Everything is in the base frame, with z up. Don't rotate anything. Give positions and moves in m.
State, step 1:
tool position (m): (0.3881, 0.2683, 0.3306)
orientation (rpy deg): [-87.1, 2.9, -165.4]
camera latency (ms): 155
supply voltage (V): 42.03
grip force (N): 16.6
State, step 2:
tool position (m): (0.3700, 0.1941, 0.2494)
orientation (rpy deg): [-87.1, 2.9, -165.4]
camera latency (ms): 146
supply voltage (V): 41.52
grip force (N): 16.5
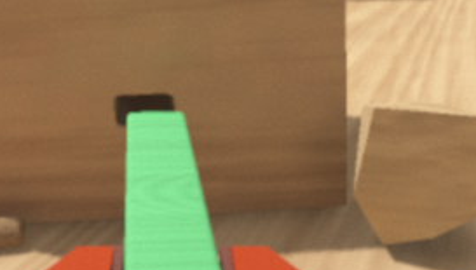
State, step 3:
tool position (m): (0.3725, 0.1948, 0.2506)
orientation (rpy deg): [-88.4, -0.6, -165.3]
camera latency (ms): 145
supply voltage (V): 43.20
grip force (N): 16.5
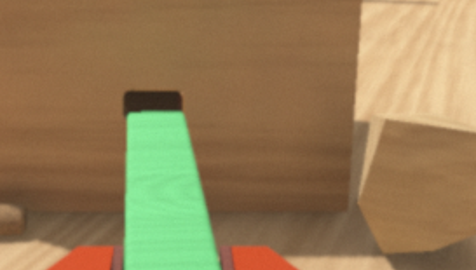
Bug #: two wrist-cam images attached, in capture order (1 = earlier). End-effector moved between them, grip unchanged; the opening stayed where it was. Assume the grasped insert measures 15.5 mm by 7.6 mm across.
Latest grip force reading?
16.5 N
